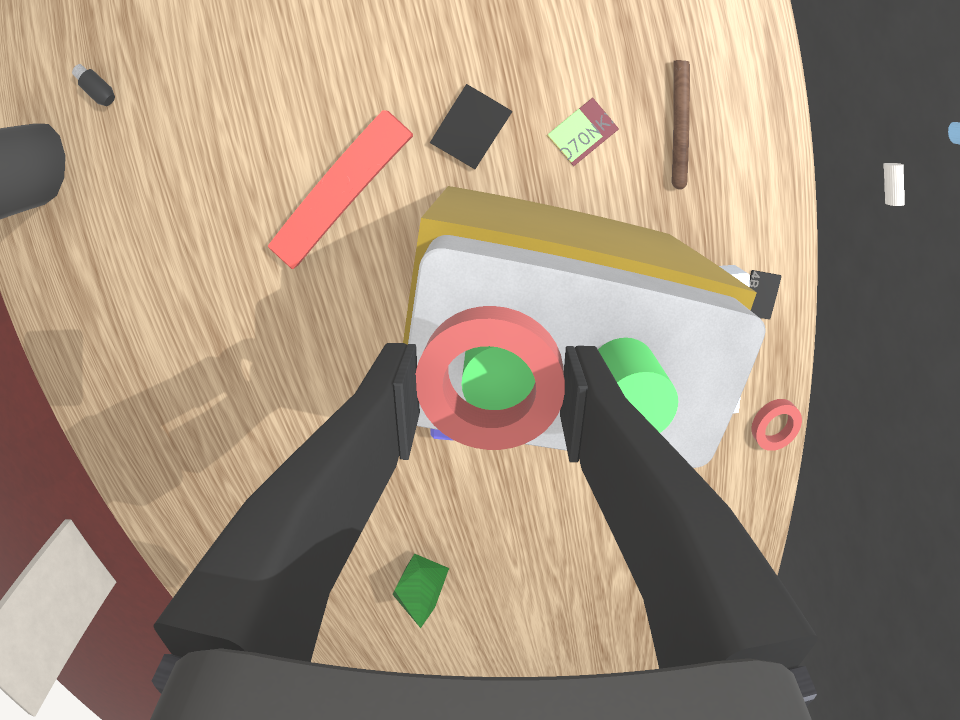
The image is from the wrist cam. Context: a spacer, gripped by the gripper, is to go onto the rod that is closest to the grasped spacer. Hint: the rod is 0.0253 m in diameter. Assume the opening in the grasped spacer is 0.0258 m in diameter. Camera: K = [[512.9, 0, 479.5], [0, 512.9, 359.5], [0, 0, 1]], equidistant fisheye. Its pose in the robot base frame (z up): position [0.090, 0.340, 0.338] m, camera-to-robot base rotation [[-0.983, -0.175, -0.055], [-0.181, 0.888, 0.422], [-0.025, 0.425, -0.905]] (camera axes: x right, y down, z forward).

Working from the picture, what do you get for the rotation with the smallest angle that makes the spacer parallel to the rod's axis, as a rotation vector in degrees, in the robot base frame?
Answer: [2, -4, 0]

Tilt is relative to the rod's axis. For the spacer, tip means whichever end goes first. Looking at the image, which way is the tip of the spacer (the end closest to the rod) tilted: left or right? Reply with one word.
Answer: right

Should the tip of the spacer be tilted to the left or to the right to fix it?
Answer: The tip should be tilted to the left.

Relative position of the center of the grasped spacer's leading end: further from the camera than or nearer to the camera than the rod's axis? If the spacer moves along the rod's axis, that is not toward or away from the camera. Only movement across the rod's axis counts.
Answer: Nearer

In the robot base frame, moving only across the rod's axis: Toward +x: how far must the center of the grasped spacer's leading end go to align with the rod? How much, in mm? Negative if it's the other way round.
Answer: -4

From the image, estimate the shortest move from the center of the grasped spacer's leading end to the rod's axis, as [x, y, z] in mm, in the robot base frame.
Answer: [-4.4, 4.3, 0.0]

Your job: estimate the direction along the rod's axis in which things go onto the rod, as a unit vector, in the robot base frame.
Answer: [0.00, 0.00, -1.00]

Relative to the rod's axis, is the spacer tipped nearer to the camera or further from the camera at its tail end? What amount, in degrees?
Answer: 1° further

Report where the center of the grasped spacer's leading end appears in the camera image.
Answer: (492, 372)

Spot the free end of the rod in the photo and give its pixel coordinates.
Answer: (503, 384)

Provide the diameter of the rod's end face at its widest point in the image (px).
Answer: 84

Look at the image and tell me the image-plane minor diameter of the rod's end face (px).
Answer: 74

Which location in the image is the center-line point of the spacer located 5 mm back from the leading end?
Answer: (490, 380)

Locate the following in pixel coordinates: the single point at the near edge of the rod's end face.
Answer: (503, 346)

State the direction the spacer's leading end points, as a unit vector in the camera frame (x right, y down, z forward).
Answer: [0.10, -0.44, 0.89]

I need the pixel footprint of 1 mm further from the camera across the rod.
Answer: 3.0

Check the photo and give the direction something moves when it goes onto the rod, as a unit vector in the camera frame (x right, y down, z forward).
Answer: [0.03, -0.42, 0.90]

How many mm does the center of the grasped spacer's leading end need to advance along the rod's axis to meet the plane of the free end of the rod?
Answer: 2 mm

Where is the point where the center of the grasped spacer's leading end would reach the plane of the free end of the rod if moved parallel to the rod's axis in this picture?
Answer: (492, 369)

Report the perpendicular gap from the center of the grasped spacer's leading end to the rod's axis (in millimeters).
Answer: 6
